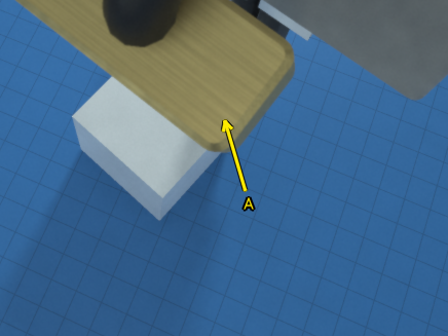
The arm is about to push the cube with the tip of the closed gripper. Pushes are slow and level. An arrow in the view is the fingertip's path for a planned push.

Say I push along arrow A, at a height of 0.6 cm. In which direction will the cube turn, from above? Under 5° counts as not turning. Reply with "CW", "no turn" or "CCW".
CCW
